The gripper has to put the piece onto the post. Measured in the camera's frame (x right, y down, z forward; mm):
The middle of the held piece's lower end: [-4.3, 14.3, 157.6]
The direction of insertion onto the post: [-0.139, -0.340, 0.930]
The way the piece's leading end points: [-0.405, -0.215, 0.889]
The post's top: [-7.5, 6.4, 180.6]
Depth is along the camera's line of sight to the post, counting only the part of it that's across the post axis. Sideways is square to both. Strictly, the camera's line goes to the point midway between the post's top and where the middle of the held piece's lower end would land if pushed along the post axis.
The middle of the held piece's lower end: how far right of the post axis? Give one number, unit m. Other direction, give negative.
-0.0001
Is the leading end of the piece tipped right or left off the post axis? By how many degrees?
Left, 17°
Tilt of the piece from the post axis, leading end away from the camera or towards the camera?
Away
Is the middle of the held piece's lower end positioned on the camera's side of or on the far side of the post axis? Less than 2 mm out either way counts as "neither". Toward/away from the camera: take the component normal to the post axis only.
neither
